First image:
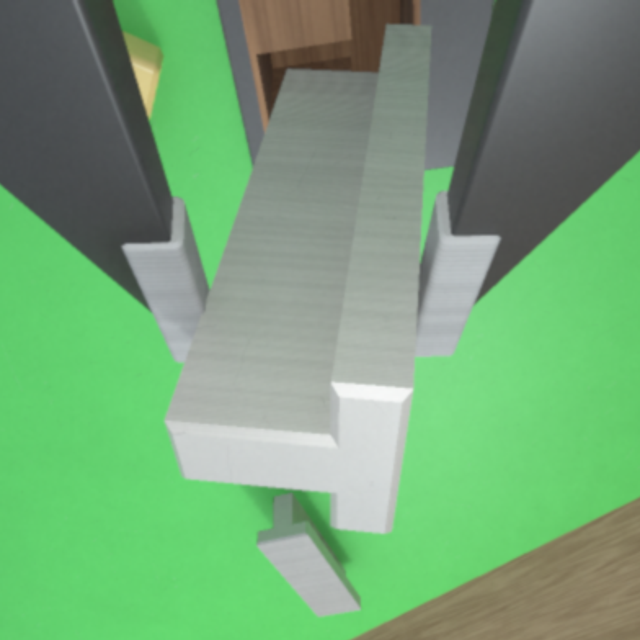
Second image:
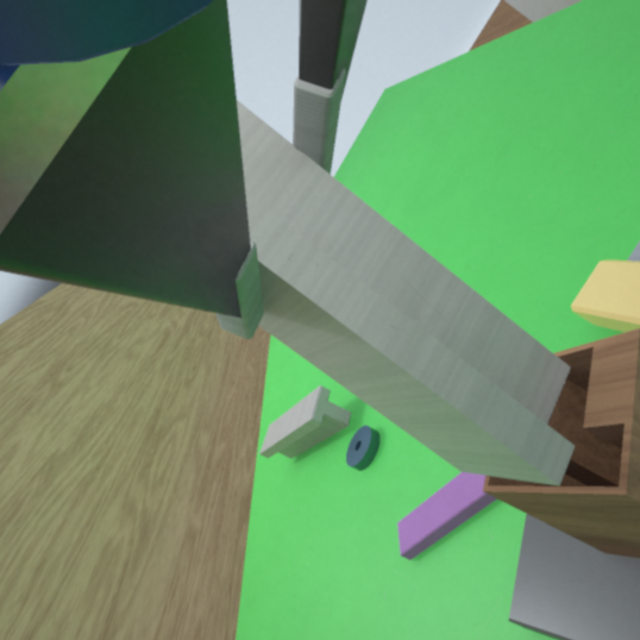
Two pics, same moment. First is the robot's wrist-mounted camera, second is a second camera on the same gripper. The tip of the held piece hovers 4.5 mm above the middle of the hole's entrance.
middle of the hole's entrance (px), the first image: (337, 81)
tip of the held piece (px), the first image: (355, 98)
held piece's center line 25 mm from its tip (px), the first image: (345, 149)
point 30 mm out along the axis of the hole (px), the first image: (343, 142)
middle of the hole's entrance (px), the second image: (554, 416)
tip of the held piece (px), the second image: (530, 424)
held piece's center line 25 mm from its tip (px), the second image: (460, 370)
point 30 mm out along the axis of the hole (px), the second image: (463, 365)
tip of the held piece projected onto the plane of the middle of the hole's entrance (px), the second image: (544, 431)
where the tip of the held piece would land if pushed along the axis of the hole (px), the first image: (354, 90)

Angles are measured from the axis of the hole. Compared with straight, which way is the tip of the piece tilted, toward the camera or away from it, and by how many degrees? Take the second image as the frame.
Toward the camera, 3°

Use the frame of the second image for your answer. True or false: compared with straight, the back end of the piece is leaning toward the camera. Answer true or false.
false

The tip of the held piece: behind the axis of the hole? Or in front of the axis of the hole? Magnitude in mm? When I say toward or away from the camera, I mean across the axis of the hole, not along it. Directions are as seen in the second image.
behind, 0.2 mm

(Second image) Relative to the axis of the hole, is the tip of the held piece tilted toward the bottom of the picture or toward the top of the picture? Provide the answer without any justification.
down

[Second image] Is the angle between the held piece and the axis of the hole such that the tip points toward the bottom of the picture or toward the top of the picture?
down

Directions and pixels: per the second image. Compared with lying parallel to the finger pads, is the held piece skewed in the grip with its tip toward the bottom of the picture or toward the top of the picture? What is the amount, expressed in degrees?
down, 8 deg

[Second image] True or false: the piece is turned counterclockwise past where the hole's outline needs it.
False

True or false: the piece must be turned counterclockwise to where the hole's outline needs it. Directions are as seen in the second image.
True

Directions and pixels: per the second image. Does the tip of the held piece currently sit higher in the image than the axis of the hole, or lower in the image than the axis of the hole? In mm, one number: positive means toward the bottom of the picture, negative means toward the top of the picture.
4.7

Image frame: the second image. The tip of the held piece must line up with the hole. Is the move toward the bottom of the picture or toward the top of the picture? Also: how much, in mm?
up, 4.7 mm
